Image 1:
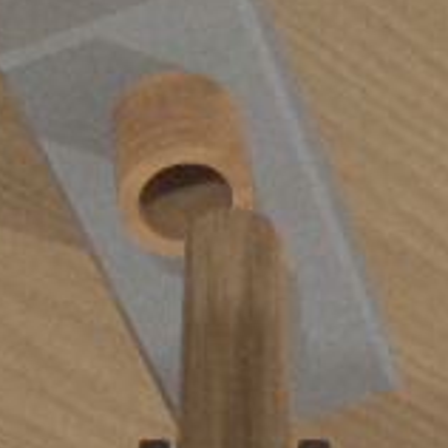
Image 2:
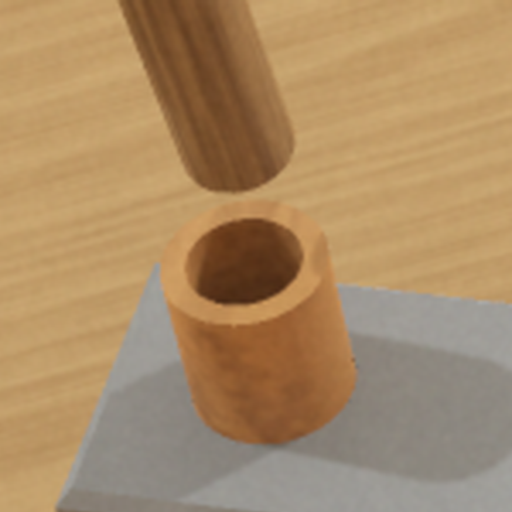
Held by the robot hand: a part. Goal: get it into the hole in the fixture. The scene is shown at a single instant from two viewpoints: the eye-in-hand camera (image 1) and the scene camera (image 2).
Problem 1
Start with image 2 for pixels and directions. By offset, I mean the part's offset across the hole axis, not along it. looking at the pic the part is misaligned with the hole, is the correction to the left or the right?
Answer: to the left
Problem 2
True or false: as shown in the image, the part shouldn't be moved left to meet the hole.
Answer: False
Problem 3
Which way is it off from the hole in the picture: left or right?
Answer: Right
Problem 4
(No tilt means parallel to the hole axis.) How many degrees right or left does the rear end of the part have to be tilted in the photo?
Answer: 5° right.
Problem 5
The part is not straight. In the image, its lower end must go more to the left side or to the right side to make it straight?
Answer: left
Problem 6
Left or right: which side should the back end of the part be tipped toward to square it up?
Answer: Right
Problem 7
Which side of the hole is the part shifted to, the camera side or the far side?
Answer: The far side, 3 mm.
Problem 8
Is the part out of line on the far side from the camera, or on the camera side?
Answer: On the far side from the camera, 3 mm.
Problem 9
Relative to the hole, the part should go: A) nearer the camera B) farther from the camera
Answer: A
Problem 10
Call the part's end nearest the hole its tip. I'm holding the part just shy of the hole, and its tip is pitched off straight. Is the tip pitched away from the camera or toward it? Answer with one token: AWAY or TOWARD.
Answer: AWAY
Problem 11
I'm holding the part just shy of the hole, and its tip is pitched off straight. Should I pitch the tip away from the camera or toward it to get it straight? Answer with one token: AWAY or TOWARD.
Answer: TOWARD
